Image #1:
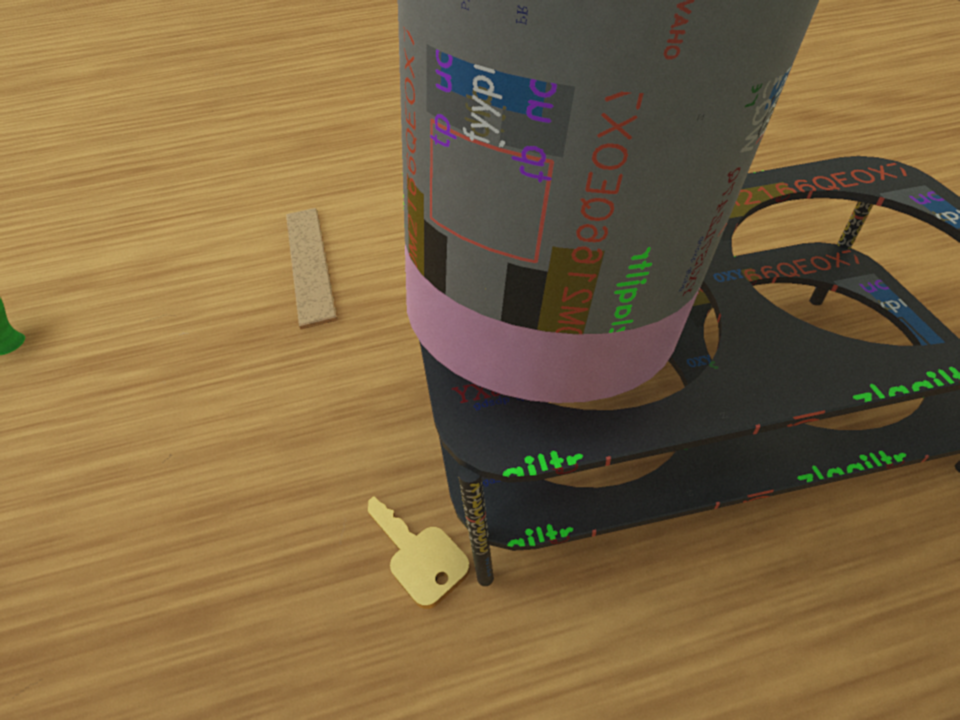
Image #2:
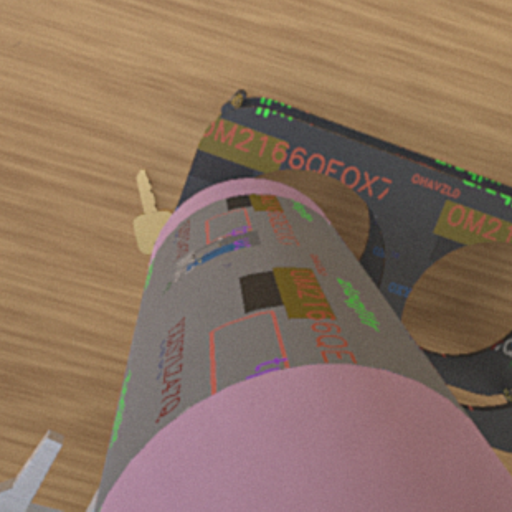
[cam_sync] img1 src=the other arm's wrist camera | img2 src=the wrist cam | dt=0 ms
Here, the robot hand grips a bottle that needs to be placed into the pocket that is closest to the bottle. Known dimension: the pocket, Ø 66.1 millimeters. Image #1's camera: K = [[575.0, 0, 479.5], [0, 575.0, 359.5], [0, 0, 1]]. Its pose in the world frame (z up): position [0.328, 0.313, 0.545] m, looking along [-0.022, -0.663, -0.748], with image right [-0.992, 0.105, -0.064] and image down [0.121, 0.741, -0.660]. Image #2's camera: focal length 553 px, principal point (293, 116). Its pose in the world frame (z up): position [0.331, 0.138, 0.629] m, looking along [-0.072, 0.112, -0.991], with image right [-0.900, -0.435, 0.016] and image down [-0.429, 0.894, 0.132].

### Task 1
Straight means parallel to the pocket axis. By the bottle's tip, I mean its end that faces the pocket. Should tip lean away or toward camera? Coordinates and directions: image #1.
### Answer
away

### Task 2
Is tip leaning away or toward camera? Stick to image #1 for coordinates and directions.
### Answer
toward

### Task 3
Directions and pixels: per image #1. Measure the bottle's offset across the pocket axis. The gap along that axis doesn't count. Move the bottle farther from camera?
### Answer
Yes

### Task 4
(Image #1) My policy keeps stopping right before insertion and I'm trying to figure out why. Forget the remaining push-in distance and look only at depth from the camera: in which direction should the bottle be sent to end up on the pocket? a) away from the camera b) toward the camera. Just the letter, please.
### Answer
a

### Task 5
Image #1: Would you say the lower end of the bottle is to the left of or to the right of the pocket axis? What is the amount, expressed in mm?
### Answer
Left, 12 mm

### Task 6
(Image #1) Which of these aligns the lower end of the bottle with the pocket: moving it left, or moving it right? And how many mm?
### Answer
Right, 12 mm

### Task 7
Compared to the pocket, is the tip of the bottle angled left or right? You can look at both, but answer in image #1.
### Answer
Left.

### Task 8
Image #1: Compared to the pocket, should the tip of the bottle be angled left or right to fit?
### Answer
Right.
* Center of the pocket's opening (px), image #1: (589, 308)
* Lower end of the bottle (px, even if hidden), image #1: (540, 308)
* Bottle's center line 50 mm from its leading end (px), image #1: (578, 95)
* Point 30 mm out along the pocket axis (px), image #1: (599, 211)
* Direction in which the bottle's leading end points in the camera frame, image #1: [-0.07, 0.71, 0.70]
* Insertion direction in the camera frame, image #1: [0.06, 0.66, 0.75]
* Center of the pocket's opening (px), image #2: (293, 259)
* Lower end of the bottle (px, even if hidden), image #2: (247, 269)
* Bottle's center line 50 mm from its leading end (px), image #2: (263, 349)
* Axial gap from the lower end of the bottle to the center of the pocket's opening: 9 mm
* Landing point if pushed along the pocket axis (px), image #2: (248, 259)
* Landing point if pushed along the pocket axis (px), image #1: (540, 333)

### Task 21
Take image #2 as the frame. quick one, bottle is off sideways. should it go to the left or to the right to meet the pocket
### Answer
to the right

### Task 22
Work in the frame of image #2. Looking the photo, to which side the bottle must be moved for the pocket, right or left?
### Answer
Right
